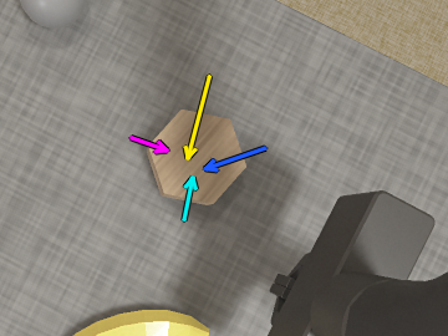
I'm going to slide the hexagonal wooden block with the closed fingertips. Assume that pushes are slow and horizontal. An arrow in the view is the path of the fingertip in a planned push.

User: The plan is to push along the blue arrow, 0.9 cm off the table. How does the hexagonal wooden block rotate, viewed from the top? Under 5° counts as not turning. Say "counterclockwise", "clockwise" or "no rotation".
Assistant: clockwise
